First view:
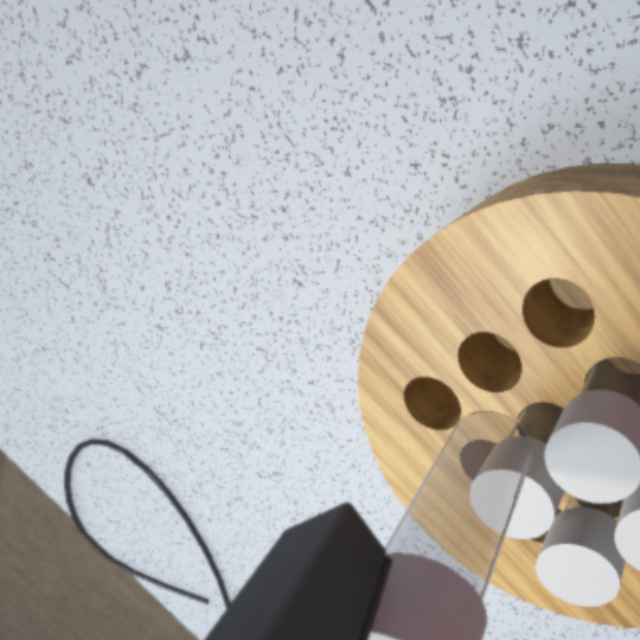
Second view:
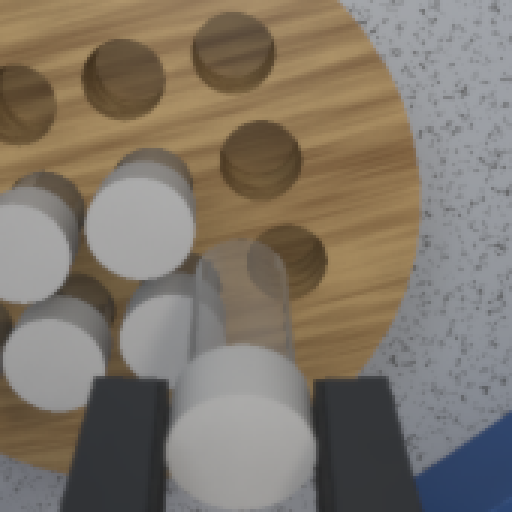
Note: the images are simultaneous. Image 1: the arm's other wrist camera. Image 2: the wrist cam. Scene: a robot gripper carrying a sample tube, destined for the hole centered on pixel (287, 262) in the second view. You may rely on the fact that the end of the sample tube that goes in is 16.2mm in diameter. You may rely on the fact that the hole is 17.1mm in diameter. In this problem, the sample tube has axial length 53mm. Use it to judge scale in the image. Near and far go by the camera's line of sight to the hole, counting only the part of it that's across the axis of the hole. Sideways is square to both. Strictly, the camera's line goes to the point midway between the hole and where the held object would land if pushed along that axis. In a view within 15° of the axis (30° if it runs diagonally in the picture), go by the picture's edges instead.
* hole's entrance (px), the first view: (557, 314)
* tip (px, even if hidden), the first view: (492, 443)
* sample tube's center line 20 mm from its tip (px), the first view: (462, 510)
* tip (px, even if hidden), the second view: (240, 277)
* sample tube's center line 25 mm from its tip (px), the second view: (240, 349)
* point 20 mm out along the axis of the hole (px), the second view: (292, 297)
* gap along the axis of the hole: 33.9 mm
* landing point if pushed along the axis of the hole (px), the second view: (239, 221)
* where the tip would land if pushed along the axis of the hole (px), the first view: (542, 363)

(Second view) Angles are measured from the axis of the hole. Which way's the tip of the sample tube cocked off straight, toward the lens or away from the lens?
Toward

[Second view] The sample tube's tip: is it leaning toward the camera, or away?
toward

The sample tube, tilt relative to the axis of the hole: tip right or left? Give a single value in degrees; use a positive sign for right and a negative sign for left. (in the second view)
1

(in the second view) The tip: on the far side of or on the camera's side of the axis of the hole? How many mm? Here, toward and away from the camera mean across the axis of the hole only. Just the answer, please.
10.2 mm to the camera's side

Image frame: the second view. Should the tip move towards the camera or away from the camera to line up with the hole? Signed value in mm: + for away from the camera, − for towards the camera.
10.2

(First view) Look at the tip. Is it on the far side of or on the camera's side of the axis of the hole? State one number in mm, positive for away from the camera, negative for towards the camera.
13.3

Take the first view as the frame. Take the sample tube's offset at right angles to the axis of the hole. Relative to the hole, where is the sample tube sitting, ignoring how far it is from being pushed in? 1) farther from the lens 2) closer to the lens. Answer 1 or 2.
1
